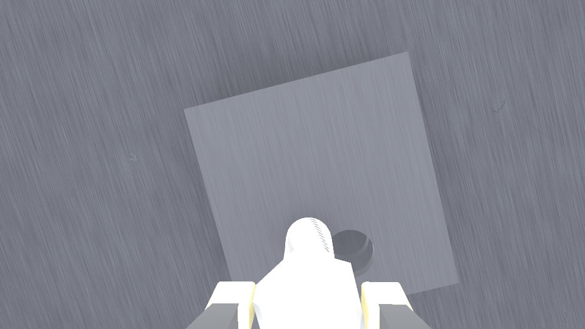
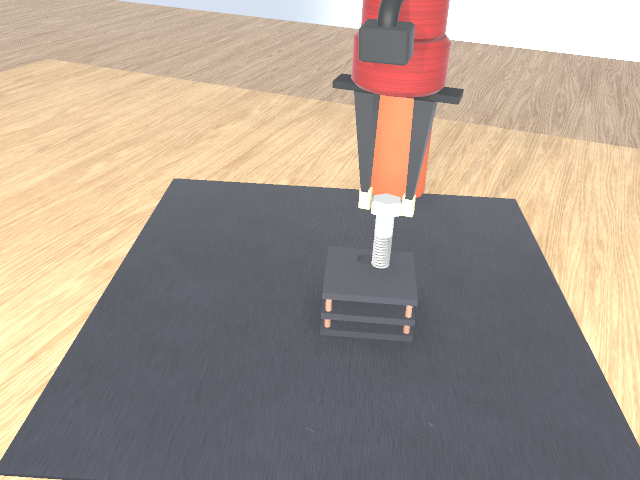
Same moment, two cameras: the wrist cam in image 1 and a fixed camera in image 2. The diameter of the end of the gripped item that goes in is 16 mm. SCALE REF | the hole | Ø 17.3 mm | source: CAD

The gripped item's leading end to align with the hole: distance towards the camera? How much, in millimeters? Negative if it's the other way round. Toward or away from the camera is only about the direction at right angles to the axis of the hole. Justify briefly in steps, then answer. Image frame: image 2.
Image 2: tip at (380, 264), hole at (365, 259)
Image 1: tip at (308, 238), hole at (349, 253)
Let g be the gap along the axis, d the offset away from image 2's camera, and s the offset to the right in image 2
s ≈ 13.0 mm
In image 2 it looks -3.7 mm out along the axis: 0.88 g + 0.48 d - 0.01 s = -3.7
In image 1 it looks -8.4 mm out along the axis: 0.31 g + 0.95 d - 0.04 s = -8.4
Solving: g = 0.6 mm, d = -8.5 mm
So: -8.5
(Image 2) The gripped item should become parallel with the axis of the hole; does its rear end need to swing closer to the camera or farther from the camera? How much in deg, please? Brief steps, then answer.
If it were straight, the gripped item would be seen about 61° from end-on
It's seen about 63° from end-on
Its rear end leans 63 - 61 = 2° farther from the camera, so its tip points closer to the camera
So: Closer, 2°
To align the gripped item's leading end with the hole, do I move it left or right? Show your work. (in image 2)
Tip at (380, 264), hole at (365, 259)
Gap along the axis ≈ 0.4 mm
Pushed straight in, it lands at (380, 265)
Its miss has a component of 14.8 px right
Scale that way ≈ 1.14 px/mm
Offset = 14.8 / 1.14 = 13.0 mm
So: Left
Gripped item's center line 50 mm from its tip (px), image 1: (309, 299)
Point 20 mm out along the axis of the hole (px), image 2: (367, 238)
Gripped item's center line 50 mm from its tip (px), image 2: (385, 211)
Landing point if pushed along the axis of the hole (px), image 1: (308, 238)
